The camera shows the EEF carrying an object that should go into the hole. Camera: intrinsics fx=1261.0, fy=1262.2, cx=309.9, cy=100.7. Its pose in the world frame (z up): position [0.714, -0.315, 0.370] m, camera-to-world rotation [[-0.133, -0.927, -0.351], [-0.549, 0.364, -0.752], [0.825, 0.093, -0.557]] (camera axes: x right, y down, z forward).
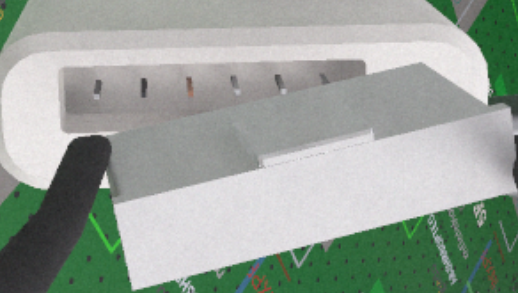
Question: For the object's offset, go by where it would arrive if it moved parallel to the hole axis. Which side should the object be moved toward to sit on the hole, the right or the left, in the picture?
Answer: left

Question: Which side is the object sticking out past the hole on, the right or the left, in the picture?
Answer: right

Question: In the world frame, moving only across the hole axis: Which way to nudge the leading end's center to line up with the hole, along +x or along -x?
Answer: +x

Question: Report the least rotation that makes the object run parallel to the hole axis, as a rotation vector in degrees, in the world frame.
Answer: [-8, 1, -1]

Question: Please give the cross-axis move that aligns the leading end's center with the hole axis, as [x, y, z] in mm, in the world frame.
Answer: [1.1, 3.7, -4.4]

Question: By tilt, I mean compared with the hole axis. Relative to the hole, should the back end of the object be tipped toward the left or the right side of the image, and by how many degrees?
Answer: Toward the left side, 8 degrees

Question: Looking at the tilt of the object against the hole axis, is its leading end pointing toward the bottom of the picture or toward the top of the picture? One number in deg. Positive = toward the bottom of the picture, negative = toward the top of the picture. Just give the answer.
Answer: 0

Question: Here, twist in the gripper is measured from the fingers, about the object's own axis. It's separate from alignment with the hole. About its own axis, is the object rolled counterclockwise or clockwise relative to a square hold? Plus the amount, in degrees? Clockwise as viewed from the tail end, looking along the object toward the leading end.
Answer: 10 deg counterclockwise

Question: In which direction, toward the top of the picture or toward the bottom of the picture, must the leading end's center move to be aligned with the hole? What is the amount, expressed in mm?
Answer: 0 mm

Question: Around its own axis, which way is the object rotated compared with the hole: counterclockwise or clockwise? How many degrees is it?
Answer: 10 deg counterclockwise

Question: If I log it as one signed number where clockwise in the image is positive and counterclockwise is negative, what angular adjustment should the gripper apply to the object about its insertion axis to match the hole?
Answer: 10°

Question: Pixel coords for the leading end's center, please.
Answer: (272, 132)

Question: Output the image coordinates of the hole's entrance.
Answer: (214, 96)

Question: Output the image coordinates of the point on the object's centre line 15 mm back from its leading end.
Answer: (304, 171)

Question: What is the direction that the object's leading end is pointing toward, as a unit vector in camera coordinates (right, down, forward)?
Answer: [-0.25, -0.25, 0.93]

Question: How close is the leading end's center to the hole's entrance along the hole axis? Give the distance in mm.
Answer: Can't tell exactly when looking along the axis: roughly 5 to 22 mm. A side view would help.

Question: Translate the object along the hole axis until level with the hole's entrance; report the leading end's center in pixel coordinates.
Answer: (260, 96)

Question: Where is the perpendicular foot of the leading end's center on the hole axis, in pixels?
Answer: (221, 132)
